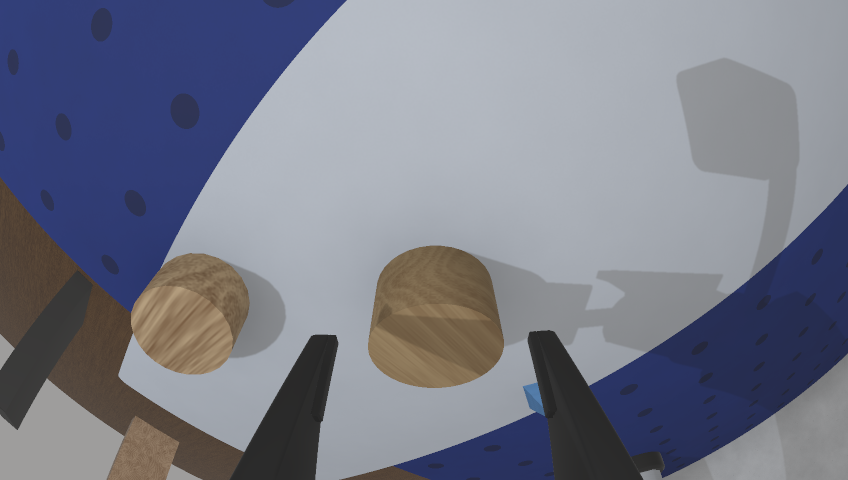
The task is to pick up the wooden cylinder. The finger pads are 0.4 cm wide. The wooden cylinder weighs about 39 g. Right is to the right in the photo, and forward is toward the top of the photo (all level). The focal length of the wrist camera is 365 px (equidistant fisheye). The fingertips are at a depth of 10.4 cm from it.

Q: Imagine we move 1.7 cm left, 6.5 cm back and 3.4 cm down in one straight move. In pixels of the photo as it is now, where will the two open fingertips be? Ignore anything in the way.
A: [338, 369] and [454, 370]

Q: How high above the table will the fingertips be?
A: 1.3 cm

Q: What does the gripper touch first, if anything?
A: The wooden cylinder
